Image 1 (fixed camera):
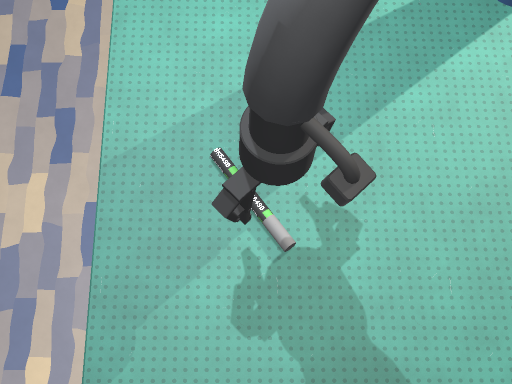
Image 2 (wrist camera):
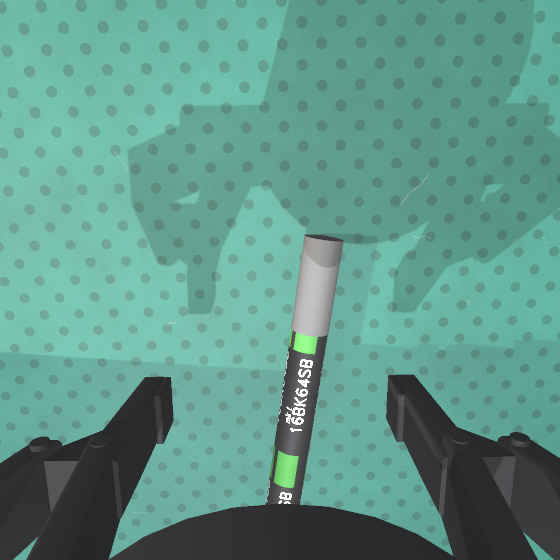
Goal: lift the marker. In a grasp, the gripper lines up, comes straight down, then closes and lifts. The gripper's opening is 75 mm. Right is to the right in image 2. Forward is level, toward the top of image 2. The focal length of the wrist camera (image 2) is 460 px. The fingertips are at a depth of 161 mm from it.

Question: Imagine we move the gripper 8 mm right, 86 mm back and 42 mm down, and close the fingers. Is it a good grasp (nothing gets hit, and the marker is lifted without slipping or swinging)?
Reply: Yes.
